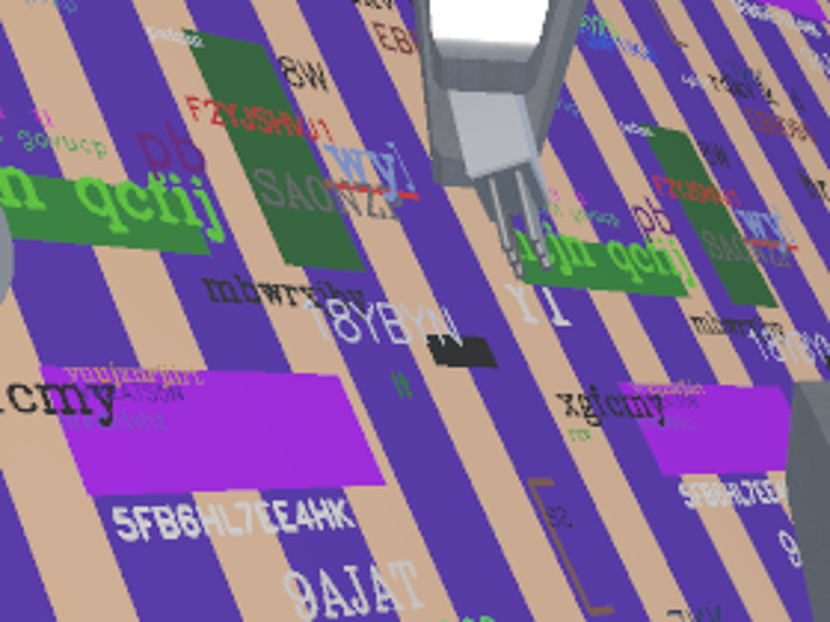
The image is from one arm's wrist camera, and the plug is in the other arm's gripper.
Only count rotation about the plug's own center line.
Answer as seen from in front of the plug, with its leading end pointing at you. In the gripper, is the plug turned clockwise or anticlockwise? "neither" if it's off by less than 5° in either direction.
anticlockwise
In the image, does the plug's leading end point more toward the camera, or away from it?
toward
